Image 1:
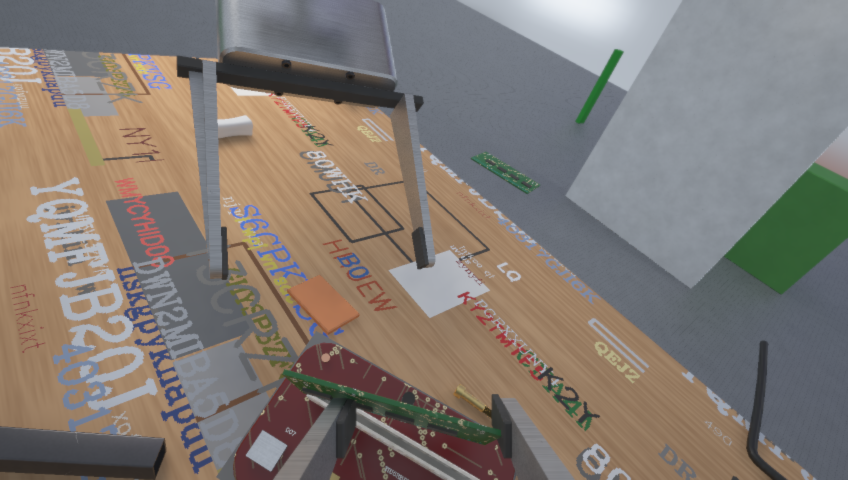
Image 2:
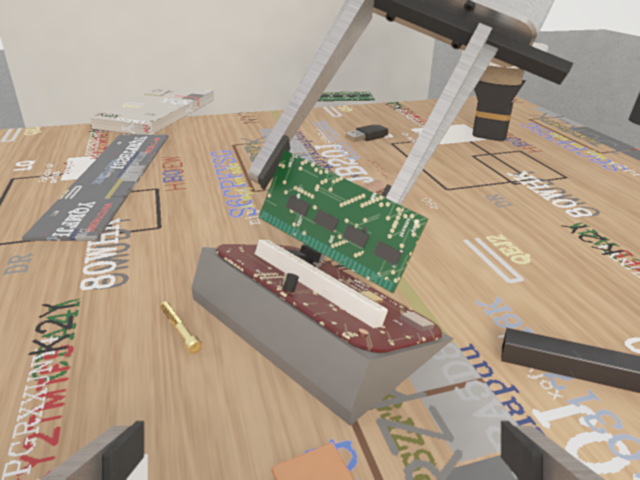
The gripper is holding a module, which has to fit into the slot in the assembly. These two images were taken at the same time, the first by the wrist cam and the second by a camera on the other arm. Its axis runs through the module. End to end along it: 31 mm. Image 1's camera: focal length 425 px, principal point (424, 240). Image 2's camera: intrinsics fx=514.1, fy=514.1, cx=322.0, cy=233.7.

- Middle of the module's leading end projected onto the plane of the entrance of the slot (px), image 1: (391, 419)
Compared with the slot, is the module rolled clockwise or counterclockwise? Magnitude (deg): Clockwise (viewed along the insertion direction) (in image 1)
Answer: 13° counterclockwise
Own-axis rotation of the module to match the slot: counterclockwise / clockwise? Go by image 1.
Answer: Clockwise
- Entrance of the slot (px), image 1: (391, 437)
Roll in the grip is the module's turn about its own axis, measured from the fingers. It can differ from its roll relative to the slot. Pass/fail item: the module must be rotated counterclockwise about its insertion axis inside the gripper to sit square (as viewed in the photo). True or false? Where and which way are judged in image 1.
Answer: True
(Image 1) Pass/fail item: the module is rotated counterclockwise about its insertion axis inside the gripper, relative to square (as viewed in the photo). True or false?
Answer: False
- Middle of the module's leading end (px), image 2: (321, 253)
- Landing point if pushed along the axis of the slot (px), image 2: (314, 274)
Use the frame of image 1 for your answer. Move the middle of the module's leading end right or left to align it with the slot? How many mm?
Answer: 0.4 mm right
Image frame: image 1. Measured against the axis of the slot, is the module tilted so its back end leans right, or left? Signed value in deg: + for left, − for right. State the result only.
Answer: 5
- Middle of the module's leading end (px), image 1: (392, 416)
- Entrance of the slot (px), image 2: (317, 271)
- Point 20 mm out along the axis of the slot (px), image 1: (395, 430)
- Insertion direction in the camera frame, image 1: [-0.12, 0.50, 0.86]
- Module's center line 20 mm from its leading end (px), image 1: (390, 407)
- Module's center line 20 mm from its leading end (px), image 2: (341, 206)
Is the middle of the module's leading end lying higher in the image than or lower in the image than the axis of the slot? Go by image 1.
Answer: Higher
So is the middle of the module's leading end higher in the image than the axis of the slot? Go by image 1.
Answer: Yes
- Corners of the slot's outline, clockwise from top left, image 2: (263, 240), (268, 240), (382, 307), (378, 308)
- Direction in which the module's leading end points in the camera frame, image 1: [-0.04, 0.50, 0.87]
